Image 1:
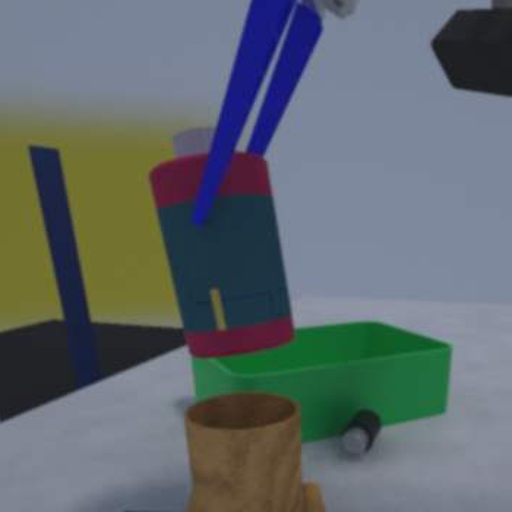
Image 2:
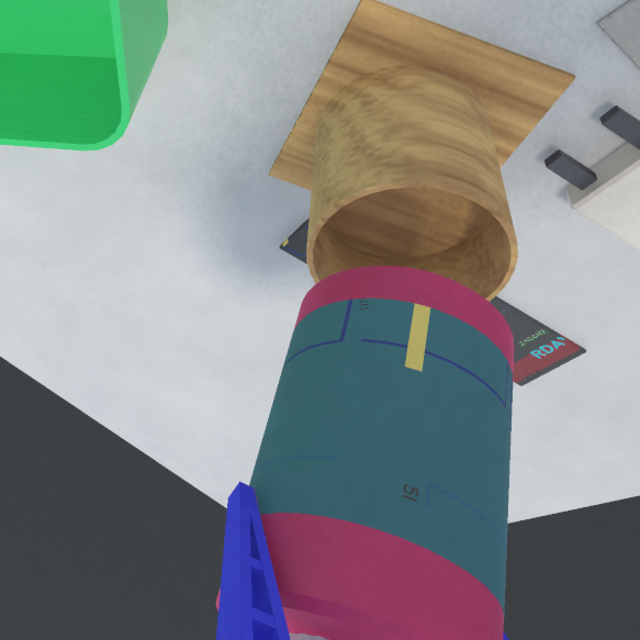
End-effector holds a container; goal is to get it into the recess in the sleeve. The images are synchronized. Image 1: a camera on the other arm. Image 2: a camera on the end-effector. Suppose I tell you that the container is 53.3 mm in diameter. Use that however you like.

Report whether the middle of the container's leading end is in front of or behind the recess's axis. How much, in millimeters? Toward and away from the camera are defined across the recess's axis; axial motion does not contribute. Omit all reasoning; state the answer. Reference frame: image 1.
4.6 mm behind
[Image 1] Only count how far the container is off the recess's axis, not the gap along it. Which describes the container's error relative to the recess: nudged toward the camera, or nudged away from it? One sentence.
It's nudged away from the camera.
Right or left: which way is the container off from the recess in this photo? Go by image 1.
It's off to the right.
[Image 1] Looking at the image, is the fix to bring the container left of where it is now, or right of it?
The fix is to bring it left.
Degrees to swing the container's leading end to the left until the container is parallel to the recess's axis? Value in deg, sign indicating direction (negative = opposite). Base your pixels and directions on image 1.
+7
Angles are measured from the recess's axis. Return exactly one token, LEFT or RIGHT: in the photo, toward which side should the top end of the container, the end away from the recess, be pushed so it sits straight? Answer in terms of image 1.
RIGHT
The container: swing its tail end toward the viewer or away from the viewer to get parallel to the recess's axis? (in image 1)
Toward
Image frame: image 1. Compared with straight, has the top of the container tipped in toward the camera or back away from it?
It has tipped 7 degrees back away from the camera.
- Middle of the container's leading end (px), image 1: [243, 347]
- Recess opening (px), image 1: [242, 409]
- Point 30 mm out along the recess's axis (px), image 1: [238, 352]
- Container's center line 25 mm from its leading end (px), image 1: [233, 296]
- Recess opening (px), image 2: [407, 260]
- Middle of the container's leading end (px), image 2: [401, 328]
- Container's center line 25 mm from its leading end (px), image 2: [388, 410]
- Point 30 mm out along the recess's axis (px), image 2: [412, 337]
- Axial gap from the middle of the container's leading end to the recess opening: 31.0 mm
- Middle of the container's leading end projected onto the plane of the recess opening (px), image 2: [397, 249]
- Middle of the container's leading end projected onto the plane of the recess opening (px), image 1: [247, 406]
